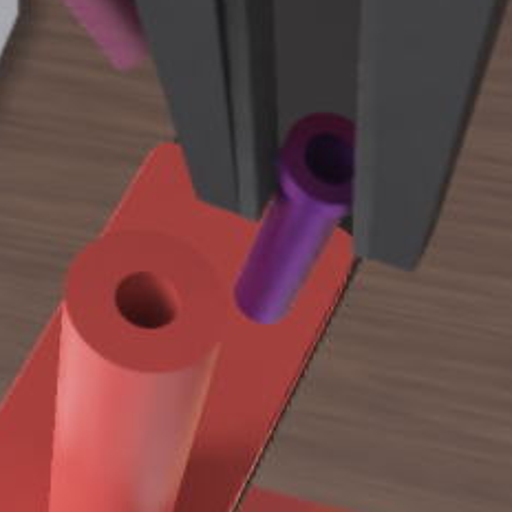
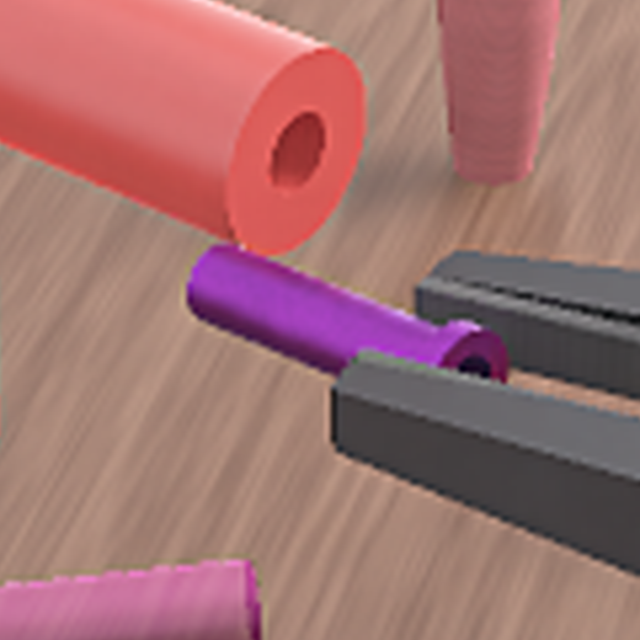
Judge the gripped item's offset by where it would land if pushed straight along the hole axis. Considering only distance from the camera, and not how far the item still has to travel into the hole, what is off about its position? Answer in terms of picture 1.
It is too far from the camera

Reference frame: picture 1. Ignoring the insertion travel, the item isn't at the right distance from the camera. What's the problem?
It's too far from the camera.

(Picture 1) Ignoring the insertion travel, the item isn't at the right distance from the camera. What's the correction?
Bring it closer to the camera.

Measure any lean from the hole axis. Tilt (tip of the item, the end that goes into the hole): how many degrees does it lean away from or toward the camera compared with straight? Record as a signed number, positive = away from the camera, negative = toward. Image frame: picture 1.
7°

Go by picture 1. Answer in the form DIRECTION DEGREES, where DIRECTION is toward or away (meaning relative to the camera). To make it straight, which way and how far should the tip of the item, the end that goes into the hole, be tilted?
toward 7

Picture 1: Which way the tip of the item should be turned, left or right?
It should be turned to the right.

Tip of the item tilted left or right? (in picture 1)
Left

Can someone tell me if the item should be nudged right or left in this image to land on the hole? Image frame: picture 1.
It should be nudged left.

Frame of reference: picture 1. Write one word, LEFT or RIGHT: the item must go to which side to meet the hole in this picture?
LEFT

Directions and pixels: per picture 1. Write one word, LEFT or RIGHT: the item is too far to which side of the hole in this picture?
RIGHT
